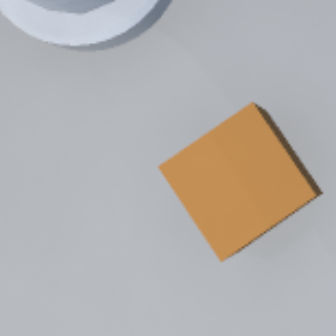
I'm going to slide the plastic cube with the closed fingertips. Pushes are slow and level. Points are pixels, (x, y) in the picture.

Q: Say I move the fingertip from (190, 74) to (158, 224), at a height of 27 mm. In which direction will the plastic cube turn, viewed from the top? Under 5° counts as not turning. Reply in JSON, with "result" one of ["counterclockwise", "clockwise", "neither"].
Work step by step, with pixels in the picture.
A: In the picture, it goes mostly down.
The center of mass is at (245, 180).
The push's line passes left of the center of mass.
Pushing down, left of the center of mass, turns it counterclockwise.
Answer: {"result": "counterclockwise"}
